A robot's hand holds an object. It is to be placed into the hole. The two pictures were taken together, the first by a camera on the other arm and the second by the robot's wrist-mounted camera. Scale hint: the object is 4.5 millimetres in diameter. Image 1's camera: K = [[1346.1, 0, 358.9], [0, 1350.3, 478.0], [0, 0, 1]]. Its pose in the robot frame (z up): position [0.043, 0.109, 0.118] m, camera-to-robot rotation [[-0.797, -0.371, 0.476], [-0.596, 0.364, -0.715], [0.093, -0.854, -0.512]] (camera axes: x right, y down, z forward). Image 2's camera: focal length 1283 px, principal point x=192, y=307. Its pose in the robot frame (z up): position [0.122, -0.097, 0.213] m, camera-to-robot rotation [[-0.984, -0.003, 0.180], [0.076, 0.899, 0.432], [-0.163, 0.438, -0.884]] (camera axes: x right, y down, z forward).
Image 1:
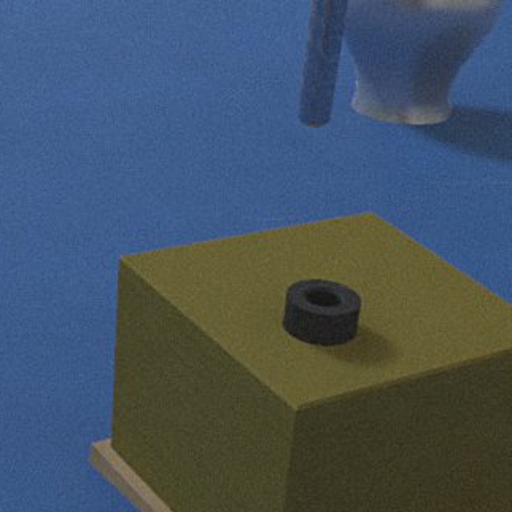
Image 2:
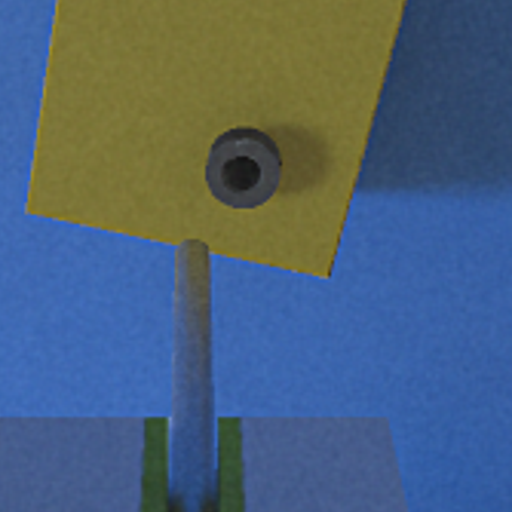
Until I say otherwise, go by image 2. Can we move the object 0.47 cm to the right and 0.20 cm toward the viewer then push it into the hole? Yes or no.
No. Tilt the object's back end 5.7° to the left and 3.6° toward the viewer, pivoting on its leading end. Then make that move, and guide it straight in.

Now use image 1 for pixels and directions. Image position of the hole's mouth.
x=323, y=296

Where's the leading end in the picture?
x=313, y=121

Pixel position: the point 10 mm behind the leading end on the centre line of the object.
x=323, y=49

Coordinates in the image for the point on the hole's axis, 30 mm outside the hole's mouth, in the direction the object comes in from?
x=352, y=89

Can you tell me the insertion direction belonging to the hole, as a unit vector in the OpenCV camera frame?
[-0.14, 0.82, 0.56]

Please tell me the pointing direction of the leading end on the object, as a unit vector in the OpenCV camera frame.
[-0.15, 0.74, 0.65]

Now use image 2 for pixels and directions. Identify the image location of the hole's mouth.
x=242, y=174

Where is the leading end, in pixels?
x=192, y=251

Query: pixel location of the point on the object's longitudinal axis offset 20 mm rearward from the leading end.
x=192, y=337

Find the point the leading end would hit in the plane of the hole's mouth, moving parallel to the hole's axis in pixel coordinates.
x=207, y=181

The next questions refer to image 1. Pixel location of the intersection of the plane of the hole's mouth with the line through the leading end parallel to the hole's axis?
x=292, y=285

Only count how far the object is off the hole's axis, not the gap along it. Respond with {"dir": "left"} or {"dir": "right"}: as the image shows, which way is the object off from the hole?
{"dir": "left"}
